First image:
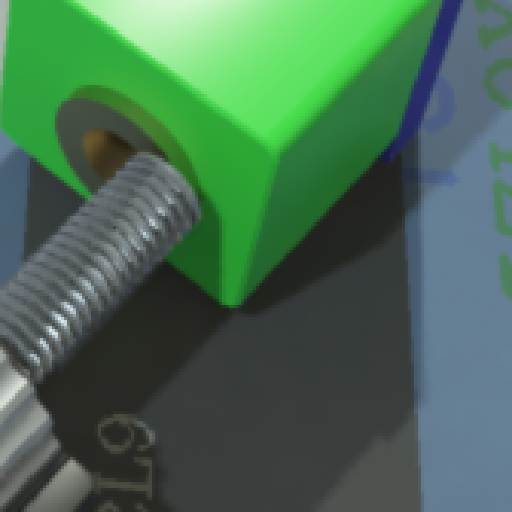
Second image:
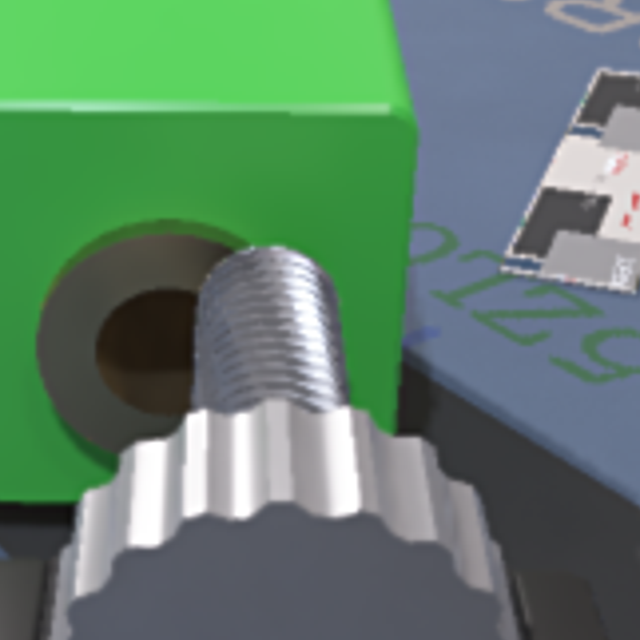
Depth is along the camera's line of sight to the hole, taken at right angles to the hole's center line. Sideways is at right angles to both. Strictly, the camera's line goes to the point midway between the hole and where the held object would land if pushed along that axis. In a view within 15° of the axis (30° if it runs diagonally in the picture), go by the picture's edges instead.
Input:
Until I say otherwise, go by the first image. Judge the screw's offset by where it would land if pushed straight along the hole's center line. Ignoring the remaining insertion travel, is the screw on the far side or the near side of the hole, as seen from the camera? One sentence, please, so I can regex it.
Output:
It is on the near side.

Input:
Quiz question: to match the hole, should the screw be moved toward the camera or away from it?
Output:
Away from it

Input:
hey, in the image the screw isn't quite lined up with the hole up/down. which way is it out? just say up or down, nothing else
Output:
down

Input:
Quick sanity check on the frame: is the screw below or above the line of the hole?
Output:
Below

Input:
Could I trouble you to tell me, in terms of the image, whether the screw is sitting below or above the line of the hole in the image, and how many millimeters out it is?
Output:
Below, 8.1 mm
